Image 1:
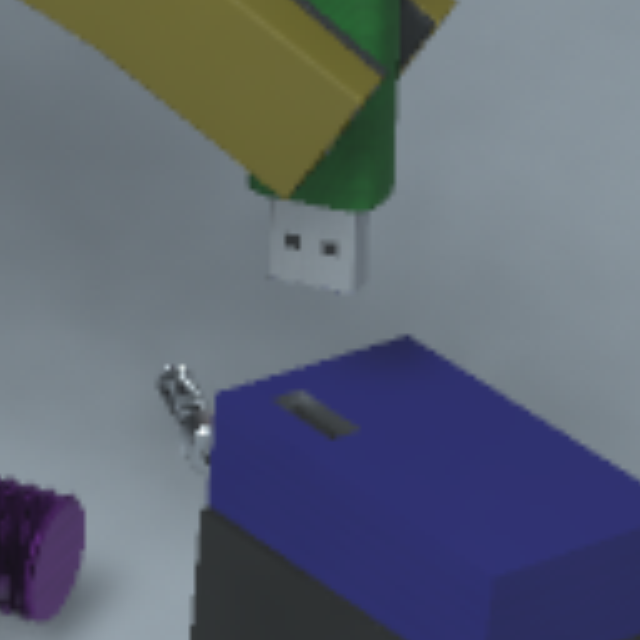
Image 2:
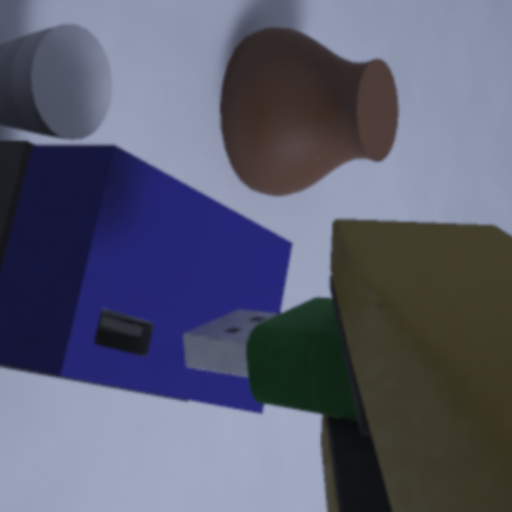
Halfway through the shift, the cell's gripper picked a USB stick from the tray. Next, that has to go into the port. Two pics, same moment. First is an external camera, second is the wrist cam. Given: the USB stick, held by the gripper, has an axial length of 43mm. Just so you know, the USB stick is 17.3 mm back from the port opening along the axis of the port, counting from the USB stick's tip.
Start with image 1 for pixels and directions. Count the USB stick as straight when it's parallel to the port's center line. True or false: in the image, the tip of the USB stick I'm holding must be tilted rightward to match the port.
False
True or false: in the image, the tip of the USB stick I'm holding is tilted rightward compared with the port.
True
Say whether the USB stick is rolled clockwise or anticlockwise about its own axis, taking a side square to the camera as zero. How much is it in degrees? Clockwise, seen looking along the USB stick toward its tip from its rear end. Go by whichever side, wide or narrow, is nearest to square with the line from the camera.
clockwise, 24°
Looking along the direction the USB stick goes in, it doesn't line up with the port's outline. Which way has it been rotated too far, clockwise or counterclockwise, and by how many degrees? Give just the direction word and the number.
counterclockwise 26
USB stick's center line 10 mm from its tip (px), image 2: x=274, y=345
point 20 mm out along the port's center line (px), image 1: x=329, y=274
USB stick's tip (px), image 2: x=212, y=337
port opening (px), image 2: x=125, y=333
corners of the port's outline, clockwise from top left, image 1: x=269, y=399, x=300, y=389, x=362, y=430, x=331, y=439
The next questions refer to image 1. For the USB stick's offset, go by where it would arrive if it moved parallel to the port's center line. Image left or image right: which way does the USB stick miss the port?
Image left
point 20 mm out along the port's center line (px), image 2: x=240, y=351
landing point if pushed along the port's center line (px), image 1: x=306, y=402
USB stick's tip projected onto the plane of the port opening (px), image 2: x=112, y=322
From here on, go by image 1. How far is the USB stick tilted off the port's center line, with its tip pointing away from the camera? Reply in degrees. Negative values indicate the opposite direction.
-4
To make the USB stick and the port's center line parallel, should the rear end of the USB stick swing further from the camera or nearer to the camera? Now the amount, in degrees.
nearer, 4°
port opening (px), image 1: x=316, y=414
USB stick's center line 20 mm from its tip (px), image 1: x=322, y=132
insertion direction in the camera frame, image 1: [-0.07, 0.80, 0.59]
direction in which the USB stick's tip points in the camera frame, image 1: [-0.01, 0.85, 0.53]
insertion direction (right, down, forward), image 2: [-0.84, -0.03, 0.54]
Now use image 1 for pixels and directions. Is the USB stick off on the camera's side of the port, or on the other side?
the other side
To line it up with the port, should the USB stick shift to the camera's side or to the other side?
the camera's side
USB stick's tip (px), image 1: x=317, y=281
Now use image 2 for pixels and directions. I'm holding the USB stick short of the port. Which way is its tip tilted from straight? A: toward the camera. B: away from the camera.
B
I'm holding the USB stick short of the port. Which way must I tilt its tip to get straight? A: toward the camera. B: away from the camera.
A
